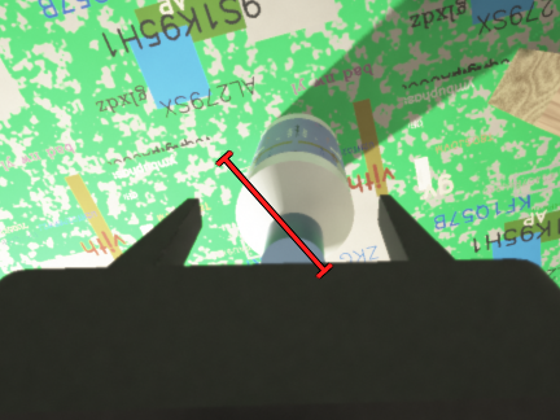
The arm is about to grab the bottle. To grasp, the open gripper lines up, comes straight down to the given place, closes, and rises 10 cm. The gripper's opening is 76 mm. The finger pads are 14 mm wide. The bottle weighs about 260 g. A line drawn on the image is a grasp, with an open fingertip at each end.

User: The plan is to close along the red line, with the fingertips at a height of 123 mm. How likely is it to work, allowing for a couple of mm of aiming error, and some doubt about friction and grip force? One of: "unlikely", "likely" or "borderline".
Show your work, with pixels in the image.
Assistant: Open fingertips: [224, 158] and [324, 270]
Way in: clear.
The fingers overlap it by 22 mm from their tips.
Width at the pads: 29 mm
Once gripped, the pads press on it head-on.
Weight: about 260 g
Center of mass: [297, 183], 0 mm horizontally from the middle of where it's gripped
The pads can hold that.
Answer: likely
